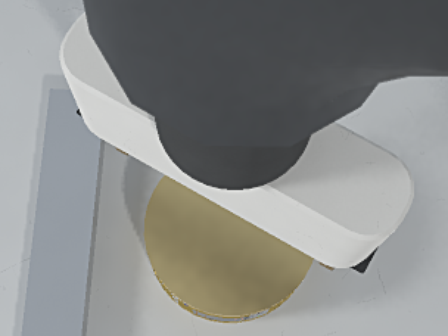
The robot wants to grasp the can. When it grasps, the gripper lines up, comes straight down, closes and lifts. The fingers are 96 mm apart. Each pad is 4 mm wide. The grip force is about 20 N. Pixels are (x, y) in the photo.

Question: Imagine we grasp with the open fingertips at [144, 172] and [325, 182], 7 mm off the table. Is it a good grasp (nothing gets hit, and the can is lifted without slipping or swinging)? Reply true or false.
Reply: false
